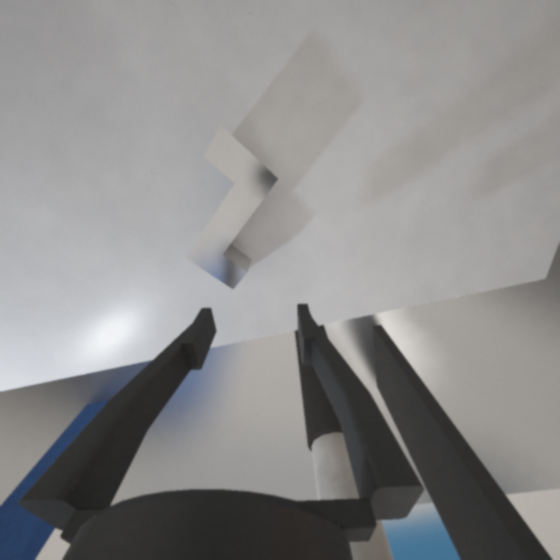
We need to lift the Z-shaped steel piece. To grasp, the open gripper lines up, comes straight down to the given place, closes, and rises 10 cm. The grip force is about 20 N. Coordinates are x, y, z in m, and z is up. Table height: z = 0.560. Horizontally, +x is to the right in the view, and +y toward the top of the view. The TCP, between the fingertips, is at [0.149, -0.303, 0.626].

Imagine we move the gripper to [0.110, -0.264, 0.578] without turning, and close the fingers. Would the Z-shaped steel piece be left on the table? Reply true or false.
false

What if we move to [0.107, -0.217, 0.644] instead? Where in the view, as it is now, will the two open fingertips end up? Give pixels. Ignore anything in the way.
[101, 210] and [226, 204]

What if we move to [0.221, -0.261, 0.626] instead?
[307, 271] and [401, 267]

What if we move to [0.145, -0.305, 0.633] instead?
[206, 328] and [292, 325]

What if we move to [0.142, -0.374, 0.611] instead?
[221, 367] and [285, 364]
